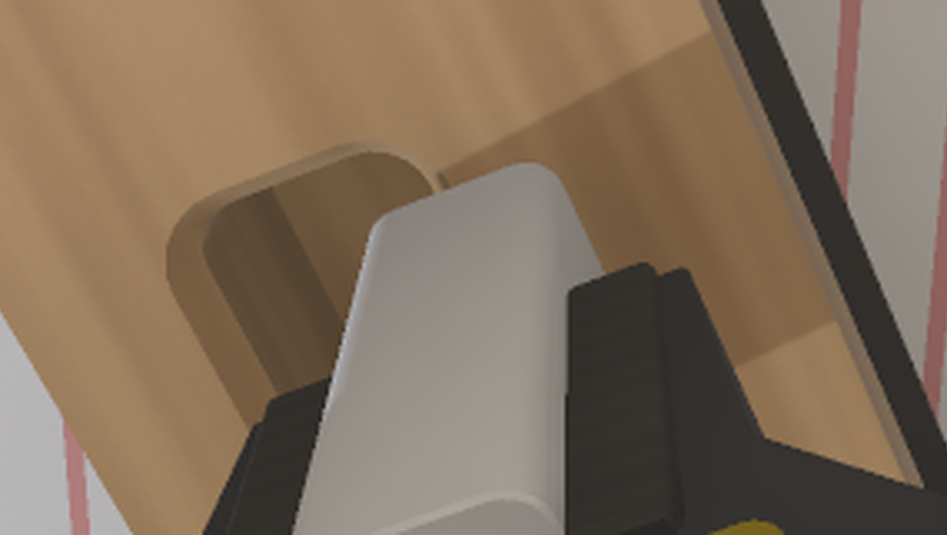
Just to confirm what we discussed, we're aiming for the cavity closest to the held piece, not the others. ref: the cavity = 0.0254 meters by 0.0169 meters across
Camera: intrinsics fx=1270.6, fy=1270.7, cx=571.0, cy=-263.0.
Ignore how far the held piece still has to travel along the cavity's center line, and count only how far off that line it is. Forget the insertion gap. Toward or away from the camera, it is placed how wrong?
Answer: Too much toward the camera
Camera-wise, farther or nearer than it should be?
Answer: Nearer
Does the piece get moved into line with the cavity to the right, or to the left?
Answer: left
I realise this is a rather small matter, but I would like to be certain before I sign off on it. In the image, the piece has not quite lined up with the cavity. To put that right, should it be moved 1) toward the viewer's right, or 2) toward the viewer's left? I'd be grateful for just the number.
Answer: 2
